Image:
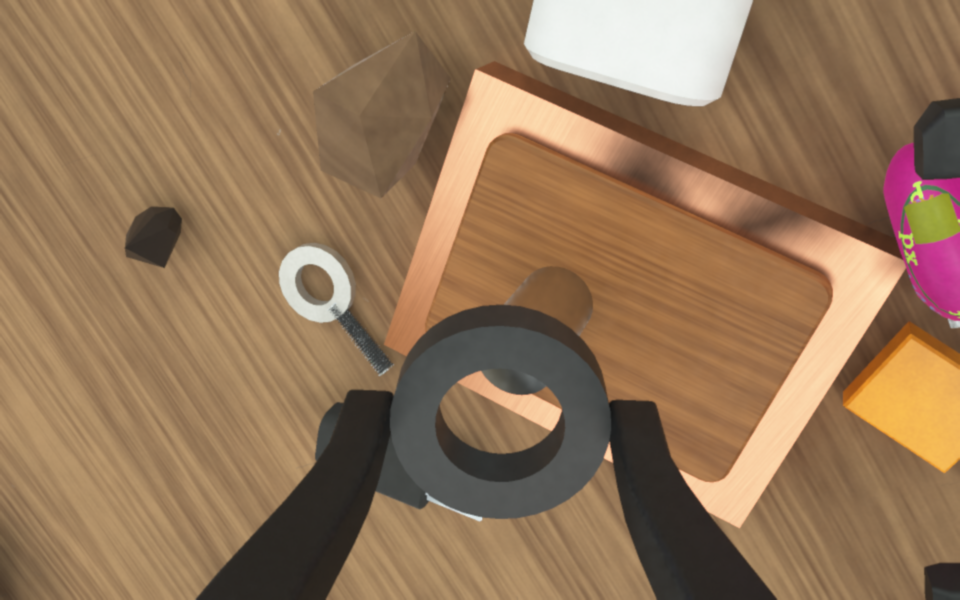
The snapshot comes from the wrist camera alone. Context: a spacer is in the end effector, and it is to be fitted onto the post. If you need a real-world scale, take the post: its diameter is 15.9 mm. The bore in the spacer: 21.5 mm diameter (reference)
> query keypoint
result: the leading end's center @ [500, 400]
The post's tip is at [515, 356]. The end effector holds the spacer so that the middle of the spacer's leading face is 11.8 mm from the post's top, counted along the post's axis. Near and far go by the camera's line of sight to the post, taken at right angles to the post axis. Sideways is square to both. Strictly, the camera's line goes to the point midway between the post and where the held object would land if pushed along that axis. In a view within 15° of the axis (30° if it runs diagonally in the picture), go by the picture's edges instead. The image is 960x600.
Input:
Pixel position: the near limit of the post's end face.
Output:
[536, 326]
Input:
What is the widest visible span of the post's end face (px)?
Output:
86
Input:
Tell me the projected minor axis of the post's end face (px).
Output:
72
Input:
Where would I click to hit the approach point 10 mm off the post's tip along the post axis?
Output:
[497, 380]
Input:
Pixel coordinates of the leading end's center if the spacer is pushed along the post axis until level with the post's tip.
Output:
[521, 370]
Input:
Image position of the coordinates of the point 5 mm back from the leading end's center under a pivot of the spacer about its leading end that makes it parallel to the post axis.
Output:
[491, 414]
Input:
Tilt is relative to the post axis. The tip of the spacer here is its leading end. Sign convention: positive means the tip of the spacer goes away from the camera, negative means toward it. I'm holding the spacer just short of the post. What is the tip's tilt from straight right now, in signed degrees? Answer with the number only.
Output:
10
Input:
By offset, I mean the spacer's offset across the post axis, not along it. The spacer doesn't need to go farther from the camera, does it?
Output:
No, it doesn't.
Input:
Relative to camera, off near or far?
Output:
Far
